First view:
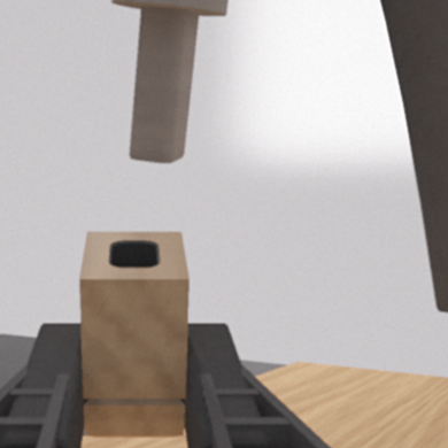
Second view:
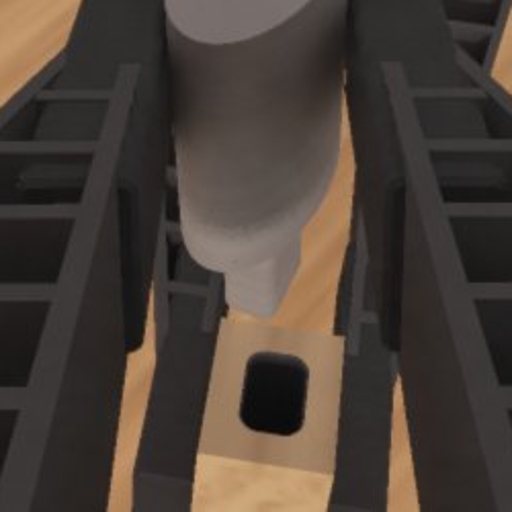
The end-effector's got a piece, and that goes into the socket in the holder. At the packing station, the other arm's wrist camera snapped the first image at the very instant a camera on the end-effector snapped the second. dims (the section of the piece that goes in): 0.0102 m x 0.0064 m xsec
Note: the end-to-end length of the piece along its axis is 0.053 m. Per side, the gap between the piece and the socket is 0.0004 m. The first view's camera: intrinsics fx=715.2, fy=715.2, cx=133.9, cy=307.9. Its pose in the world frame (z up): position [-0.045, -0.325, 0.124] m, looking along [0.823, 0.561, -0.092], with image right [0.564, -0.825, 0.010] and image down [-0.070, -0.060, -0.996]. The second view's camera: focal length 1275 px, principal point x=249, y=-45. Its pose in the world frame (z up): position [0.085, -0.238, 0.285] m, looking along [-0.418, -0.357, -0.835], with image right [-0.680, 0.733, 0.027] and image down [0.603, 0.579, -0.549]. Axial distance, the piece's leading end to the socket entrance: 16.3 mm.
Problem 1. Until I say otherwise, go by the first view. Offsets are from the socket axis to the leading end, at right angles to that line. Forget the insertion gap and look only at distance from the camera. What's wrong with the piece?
Too close to the camera.
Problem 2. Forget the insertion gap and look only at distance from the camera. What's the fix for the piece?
Move it away from the camera.
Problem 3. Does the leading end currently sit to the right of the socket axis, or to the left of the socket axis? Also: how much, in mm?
right, 3.4 mm
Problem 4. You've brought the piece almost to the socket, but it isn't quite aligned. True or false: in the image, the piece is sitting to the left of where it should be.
False
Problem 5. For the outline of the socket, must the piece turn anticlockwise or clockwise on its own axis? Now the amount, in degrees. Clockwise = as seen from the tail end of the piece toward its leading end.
anticlockwise, 17°
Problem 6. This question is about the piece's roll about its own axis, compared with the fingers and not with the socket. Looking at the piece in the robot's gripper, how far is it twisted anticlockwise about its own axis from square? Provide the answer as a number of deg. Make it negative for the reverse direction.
-25
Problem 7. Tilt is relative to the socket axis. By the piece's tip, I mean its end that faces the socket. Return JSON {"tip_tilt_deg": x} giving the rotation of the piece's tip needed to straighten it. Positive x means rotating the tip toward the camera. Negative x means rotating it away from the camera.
{"tip_tilt_deg": -6}
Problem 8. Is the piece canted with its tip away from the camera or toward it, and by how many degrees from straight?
Tip toward the camera, 6°
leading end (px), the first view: x=157, y=157
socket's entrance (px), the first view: x=134, y=253
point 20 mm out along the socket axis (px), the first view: x=134, y=127
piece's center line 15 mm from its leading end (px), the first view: x=167, y=48
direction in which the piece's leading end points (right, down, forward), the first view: [-0.08, 0.93, 0.35]
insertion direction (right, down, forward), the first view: [0.00, 0.90, 0.45]
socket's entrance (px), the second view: x=274, y=392
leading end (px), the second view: x=263, y=281
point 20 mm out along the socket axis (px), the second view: x=291, y=286
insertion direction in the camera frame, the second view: [-0.09, 0.81, 0.58]
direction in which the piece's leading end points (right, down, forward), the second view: [0.01, 0.75, 0.66]
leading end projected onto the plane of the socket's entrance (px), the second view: x=251, y=366
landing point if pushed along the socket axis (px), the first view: x=155, y=261
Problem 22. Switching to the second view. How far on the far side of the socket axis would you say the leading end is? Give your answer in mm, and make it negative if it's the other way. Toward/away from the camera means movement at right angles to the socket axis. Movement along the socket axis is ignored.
3.1
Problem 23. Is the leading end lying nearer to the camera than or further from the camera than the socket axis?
further
